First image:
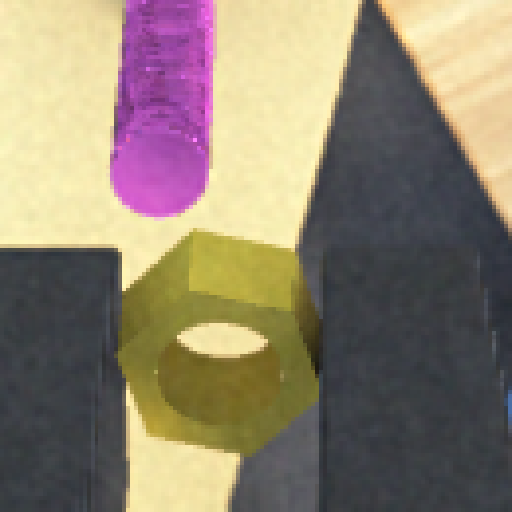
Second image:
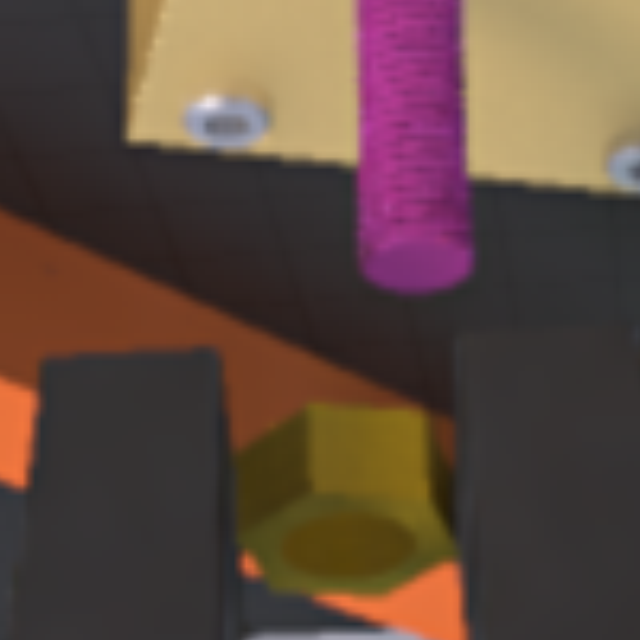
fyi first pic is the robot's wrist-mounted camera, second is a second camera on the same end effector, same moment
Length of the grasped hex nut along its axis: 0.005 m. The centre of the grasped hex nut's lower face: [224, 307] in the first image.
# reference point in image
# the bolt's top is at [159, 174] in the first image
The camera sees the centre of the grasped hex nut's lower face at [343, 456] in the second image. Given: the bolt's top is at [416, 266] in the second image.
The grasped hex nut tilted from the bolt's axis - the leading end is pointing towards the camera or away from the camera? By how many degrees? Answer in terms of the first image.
7.5° towards
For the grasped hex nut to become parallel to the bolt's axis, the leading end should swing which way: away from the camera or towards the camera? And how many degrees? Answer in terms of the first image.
7.5° away
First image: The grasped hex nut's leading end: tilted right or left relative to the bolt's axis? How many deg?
1.9° right
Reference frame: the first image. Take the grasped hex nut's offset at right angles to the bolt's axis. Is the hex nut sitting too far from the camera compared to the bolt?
Yes
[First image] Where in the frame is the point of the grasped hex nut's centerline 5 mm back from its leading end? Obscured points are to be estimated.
[219, 373]
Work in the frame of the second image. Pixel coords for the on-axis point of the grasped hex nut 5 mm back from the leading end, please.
[348, 545]
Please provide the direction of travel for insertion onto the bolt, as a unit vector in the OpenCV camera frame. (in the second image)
[0.01, -0.88, 0.47]
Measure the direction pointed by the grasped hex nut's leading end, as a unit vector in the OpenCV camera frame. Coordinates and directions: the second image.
[-0.03, -0.81, 0.58]
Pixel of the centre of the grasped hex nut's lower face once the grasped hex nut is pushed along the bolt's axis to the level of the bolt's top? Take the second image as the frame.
[341, 254]
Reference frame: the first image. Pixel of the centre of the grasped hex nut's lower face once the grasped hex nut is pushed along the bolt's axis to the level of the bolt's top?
[226, 195]
